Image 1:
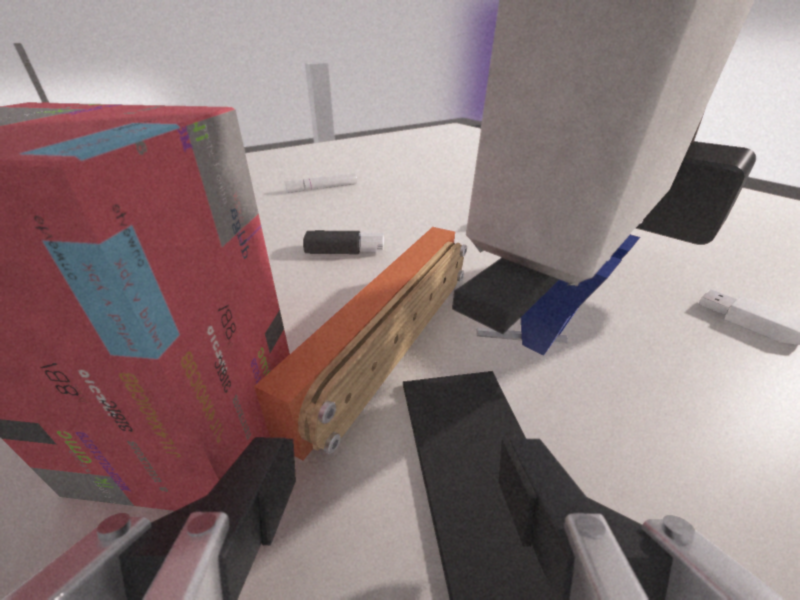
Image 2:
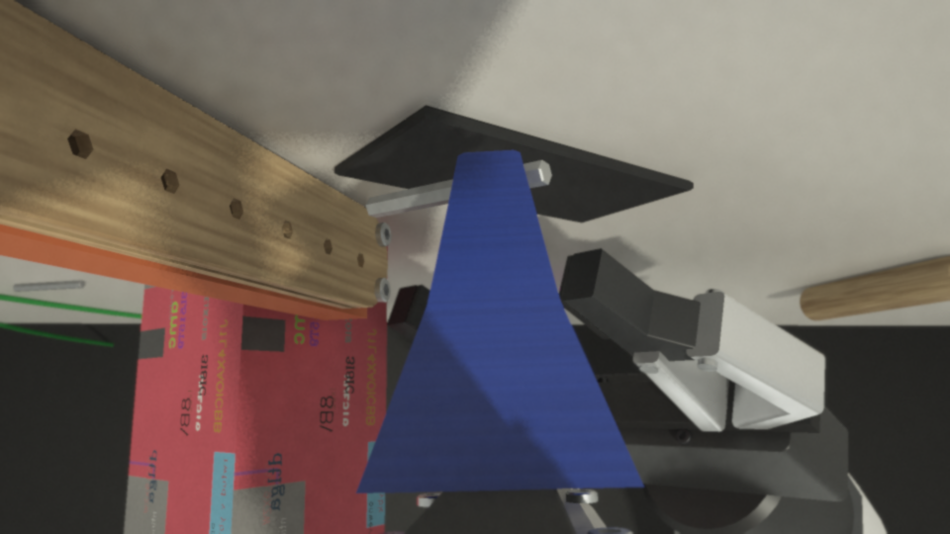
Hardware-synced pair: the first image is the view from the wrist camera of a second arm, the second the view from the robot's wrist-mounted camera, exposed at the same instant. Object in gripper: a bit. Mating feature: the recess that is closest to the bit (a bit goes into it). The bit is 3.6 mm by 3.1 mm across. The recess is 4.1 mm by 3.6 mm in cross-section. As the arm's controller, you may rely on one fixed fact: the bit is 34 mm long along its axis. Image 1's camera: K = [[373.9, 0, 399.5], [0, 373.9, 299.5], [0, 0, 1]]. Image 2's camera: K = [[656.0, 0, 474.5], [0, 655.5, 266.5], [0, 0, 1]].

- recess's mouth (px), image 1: (414, 316)
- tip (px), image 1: (476, 331)
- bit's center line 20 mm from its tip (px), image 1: (529, 336)
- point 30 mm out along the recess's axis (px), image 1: (483, 338)
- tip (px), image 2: (372, 207)
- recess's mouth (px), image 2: (236, 208)
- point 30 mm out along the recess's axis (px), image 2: (389, 192)
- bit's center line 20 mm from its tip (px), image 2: (467, 188)
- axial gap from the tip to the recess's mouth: 26.9 mm
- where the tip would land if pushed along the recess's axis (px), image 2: (236, 221)
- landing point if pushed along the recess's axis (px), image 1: (414, 312)

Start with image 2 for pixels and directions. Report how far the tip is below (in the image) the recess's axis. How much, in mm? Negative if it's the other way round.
+2.3

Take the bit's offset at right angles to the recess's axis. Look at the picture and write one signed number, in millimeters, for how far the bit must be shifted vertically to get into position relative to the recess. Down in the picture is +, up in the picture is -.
-2.3 mm

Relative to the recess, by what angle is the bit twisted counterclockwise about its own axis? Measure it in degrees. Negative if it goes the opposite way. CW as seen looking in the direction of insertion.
-1

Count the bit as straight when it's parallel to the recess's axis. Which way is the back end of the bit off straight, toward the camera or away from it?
Toward the camera, by 18°.

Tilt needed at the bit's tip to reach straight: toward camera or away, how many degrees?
Toward, 18°

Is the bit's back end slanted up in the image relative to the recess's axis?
yes

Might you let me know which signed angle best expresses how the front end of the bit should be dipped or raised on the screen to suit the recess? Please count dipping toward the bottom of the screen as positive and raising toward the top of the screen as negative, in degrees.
-4°

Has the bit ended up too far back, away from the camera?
No

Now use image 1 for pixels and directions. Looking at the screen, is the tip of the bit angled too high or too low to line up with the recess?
Too low

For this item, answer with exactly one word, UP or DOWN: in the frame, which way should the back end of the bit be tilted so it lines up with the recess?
DOWN
